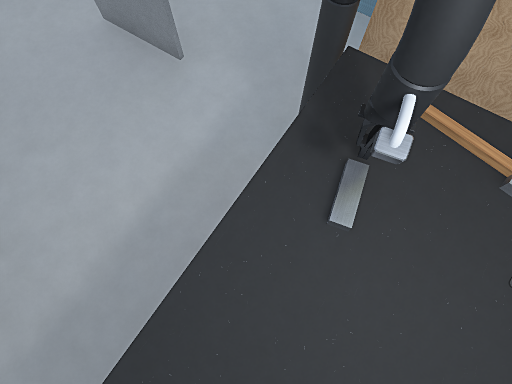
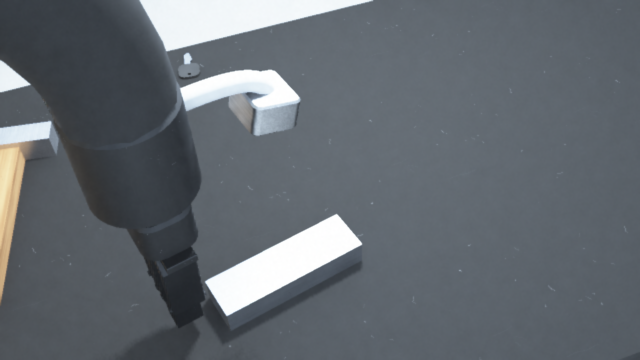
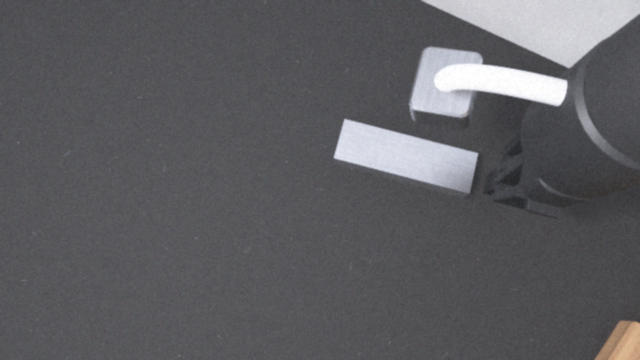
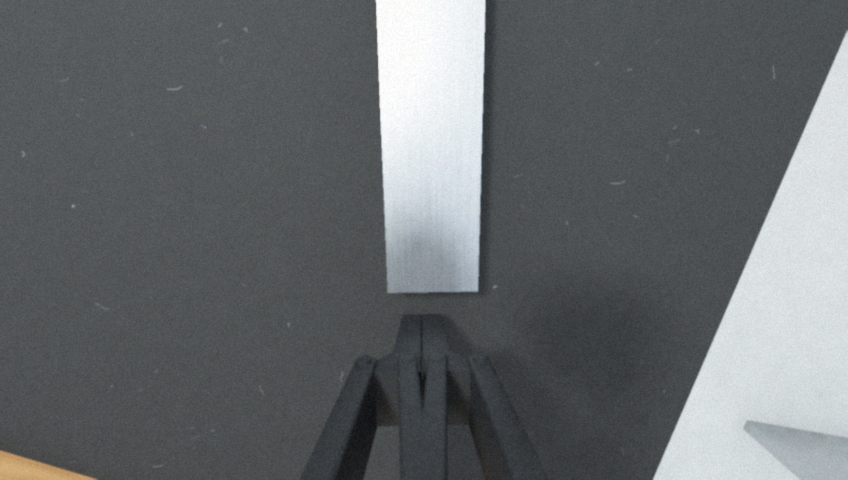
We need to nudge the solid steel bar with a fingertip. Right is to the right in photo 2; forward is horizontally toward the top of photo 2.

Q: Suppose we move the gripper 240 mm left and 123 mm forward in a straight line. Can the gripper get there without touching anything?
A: No.
